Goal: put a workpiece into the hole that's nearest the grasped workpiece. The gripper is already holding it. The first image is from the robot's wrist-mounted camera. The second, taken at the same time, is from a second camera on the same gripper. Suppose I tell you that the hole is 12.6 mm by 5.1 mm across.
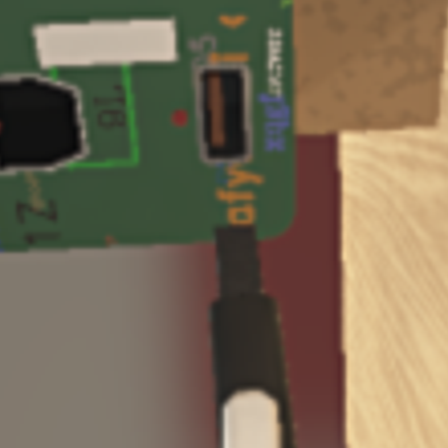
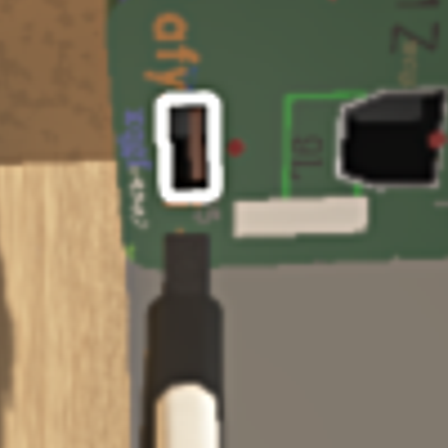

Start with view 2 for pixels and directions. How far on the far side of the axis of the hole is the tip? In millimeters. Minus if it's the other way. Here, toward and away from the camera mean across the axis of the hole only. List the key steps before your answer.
View 2: tip at (188, 280), hole at (189, 148)
View 1: tip at (236, 264), hole at (223, 114)
Let g be the gap along the axis, d the offset away from view 2's camera, and s the offset to the right in view 2
s ≈ -0.6 mm
In view 2 it looks 13.2 mm out along the axis: 0.57 g + 0.82 d = 13.2
In view 1 it looks 16.0 mm out along the axis: 0.55 g - 0.83 d + 0.01 s = 16.0
Solving: g = 26.1 mm, d = -2.0 mm
Answer: -2.0
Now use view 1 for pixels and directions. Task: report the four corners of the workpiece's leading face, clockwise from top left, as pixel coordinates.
(213, 224), (255, 221), (257, 301), (218, 304)
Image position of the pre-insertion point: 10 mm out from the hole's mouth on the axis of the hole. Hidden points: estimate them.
(226, 163)
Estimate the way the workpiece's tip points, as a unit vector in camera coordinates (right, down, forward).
[-0.08, -0.79, 0.60]
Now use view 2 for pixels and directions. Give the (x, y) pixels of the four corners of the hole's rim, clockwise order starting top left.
(164, 102), (210, 100), (212, 192), (169, 194)
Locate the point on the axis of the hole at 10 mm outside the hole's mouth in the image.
(191, 201)
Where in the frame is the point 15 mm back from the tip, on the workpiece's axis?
(186, 374)
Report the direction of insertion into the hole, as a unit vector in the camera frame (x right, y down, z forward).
[-0.02, -0.74, 0.67]
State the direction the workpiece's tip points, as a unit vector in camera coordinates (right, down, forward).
[0.02, -0.70, 0.71]
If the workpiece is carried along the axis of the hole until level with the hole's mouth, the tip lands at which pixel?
(183, 134)
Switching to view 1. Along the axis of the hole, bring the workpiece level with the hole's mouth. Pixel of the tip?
(229, 127)
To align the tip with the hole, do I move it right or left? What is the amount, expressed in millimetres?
left, 0.6 mm
